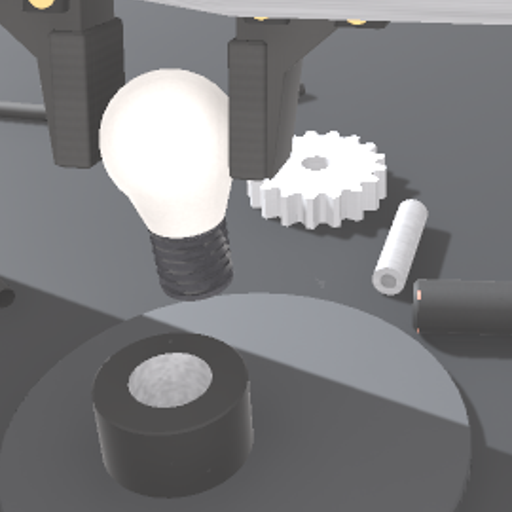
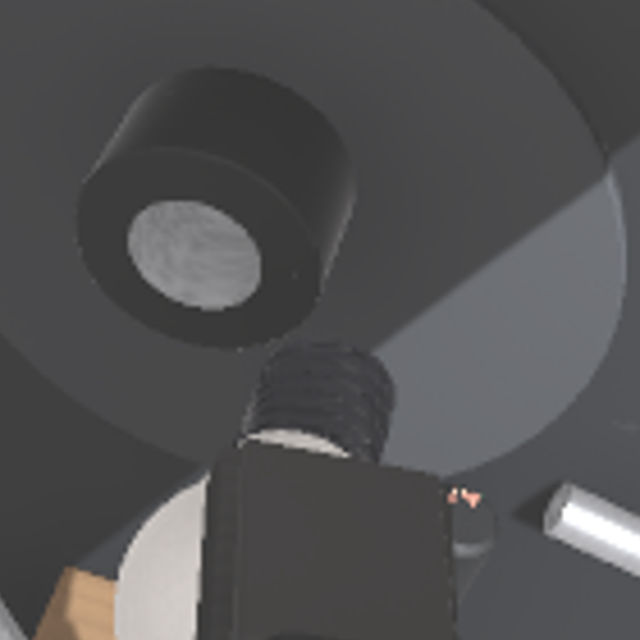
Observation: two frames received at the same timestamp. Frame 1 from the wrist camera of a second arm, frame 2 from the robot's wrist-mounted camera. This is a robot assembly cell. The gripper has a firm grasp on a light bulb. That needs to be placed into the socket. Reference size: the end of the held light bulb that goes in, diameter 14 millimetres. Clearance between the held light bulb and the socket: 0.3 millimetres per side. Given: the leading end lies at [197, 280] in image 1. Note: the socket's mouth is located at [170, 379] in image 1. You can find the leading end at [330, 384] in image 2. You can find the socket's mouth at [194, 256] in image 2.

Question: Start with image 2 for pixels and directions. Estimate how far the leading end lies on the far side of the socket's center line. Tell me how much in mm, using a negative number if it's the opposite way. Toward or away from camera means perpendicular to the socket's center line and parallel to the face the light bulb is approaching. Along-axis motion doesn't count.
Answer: 0.8
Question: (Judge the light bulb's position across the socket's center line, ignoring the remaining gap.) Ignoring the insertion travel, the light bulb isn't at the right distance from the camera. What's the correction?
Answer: Bring it closer to the camera.
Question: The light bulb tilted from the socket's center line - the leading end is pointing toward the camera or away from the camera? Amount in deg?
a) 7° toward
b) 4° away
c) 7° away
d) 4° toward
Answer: b
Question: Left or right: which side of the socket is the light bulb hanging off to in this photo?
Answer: right
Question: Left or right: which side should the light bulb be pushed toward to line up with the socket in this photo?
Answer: left
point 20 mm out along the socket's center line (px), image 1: [158, 286]
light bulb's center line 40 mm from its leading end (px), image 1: [161, 82]
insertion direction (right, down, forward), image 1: [0.00, 0.85, 0.53]
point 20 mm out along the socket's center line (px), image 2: [128, 393]
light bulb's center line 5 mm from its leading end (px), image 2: [319, 418]
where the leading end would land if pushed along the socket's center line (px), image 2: [350, 325]
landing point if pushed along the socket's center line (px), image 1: [201, 318]
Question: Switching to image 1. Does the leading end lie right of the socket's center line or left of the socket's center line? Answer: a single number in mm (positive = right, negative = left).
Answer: 6.8
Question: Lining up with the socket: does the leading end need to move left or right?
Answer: left
